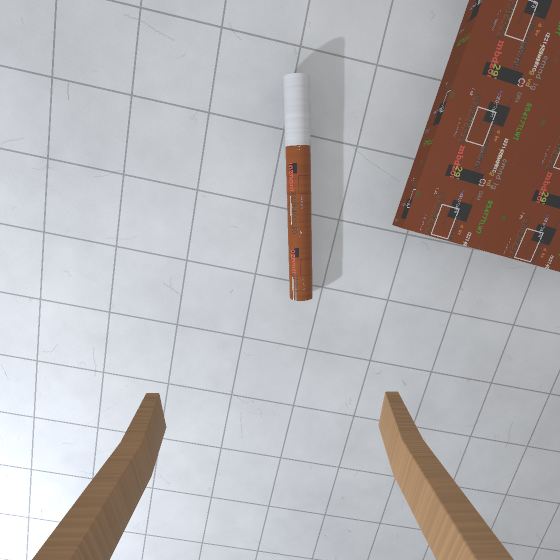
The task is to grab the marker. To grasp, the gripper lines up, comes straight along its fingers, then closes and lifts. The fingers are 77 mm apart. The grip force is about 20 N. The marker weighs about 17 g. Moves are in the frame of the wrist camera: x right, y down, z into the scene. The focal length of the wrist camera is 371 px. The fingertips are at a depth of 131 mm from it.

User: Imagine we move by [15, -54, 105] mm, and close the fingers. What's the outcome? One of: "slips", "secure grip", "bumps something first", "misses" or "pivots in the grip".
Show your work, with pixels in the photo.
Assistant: Open fingertips: [239, 267] and [360, 267]
Their height above the table: 26 mm
Way in: clear.
Between the pads: nothing. They close 8 mm short of it.
Answer: misses
